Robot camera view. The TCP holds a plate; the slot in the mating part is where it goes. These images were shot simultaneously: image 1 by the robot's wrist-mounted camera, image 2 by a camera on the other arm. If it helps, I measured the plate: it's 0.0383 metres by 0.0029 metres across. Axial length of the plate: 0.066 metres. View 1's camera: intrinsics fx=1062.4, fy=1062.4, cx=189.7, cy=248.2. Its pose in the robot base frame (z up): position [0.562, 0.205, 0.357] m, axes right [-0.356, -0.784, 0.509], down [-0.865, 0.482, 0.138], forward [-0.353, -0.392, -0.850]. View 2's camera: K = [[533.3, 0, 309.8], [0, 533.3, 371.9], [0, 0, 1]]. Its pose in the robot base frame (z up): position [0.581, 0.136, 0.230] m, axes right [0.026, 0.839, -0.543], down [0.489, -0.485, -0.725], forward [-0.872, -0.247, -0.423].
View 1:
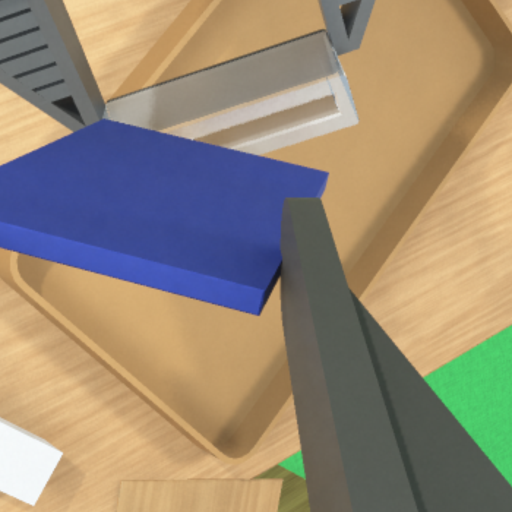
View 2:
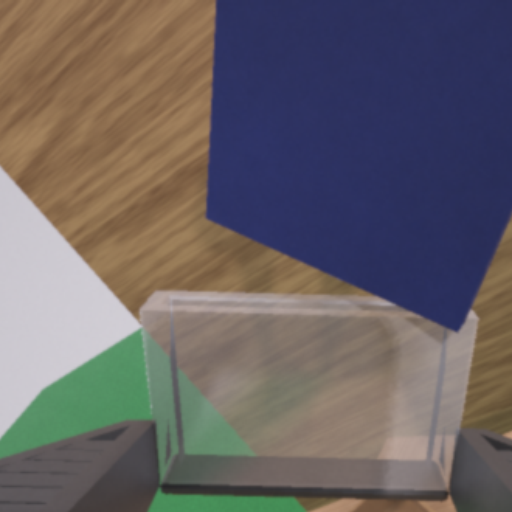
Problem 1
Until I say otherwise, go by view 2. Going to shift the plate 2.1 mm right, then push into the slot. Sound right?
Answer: Not yet. That move goes the wrong way. Swing the plate's rear end 9 degrees left and 15 degrees to the far side, pivoting on its tip. Twist it 29 degrees counterclockwise, as seen from its rear end. Shift the plate 2.1 mm left. Then guide it straight in.
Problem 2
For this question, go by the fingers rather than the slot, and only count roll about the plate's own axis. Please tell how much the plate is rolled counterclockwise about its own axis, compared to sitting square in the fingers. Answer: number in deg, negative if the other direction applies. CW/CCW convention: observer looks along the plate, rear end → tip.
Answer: -11
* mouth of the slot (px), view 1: [225, 139]
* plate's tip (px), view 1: [213, 153]
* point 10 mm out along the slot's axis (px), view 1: [227, 162]
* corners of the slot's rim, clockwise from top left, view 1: [113, 165], [334, 94], [339, 113], [120, 183]
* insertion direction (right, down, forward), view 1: [0.00, -0.45, 0.90]
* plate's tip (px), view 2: [326, 268]
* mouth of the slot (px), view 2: [309, 304]
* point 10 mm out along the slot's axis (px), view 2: [311, 229]
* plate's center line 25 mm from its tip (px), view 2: [372, 55]
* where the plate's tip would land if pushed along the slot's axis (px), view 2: [325, 305]
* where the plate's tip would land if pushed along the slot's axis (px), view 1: [212, 142]
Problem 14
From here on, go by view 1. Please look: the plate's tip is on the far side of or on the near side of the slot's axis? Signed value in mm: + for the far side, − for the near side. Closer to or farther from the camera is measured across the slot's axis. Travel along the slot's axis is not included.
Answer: 0.2
